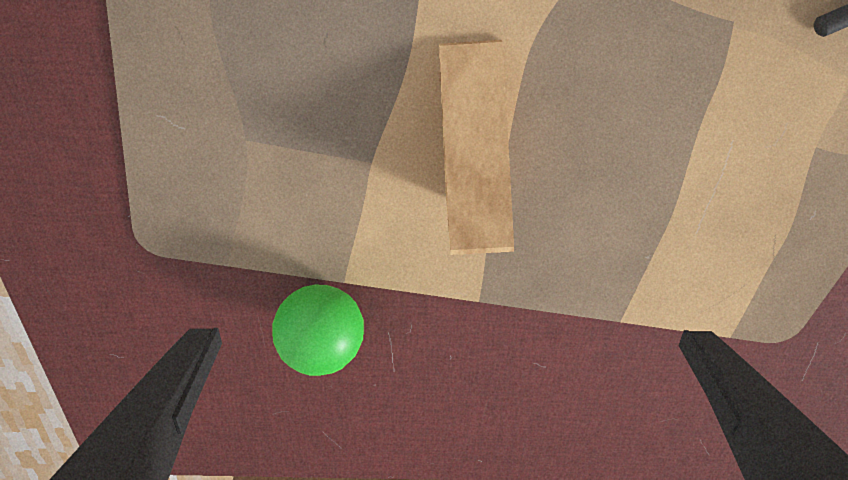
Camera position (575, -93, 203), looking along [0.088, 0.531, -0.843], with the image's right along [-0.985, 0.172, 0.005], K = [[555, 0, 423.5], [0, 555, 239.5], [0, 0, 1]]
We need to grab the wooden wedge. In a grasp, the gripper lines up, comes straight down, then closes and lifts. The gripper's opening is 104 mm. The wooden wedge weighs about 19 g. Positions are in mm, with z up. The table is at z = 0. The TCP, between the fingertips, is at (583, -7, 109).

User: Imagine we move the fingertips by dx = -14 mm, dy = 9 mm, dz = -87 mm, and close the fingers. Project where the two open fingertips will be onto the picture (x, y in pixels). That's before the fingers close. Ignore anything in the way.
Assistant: (338, 183) and (623, 186)

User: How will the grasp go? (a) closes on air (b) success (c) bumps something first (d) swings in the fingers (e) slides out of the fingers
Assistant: b

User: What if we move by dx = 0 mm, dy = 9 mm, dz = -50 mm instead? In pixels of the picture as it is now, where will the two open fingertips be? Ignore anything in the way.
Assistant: (280, 246) and (615, 248)

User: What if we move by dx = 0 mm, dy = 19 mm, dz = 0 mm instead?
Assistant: (248, 391) and (674, 393)

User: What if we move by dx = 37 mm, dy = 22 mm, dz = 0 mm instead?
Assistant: (113, 419) and (525, 420)
